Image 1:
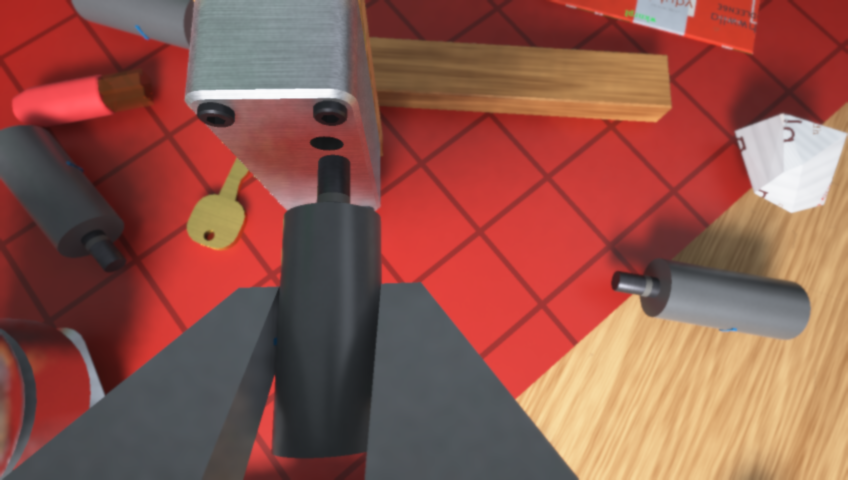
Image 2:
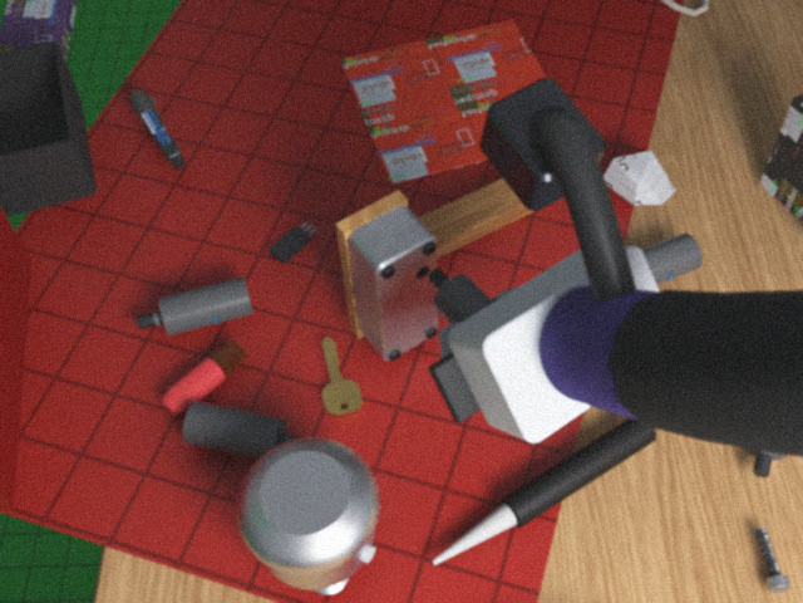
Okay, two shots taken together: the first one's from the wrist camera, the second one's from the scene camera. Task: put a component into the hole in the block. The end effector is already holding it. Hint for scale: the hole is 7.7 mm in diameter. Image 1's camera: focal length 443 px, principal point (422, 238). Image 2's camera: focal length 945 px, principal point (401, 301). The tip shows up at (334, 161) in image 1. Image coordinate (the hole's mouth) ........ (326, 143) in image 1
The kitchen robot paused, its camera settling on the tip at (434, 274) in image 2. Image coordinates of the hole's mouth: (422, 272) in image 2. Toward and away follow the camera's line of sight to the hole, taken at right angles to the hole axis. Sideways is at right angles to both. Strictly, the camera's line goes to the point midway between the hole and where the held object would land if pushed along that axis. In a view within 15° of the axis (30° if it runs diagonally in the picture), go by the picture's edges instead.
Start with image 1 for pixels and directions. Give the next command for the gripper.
Tilt the component's rear end 3° away from the camera, pivoting on its tip. Move the component 1.7 mm left and 3.6 mm away from the camera. Then slide it straight in.

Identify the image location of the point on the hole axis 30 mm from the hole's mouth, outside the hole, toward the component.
(324, 272)

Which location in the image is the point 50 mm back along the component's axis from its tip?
(329, 401)

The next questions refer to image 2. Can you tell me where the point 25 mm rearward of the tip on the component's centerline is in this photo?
(468, 308)

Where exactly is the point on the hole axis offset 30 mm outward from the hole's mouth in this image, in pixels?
(462, 316)

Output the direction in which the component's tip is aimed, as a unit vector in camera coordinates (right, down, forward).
[-0.57, -0.62, 0.54]

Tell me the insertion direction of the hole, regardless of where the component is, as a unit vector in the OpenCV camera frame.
[-0.57, -0.66, 0.50]

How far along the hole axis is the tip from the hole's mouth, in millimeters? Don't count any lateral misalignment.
5.8 mm

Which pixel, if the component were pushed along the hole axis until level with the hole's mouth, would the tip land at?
(426, 265)

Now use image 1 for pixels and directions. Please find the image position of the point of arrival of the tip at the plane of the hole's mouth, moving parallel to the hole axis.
(334, 137)

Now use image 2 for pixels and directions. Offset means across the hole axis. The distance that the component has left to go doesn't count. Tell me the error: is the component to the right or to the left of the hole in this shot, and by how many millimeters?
To the right, 3.4 millimeters
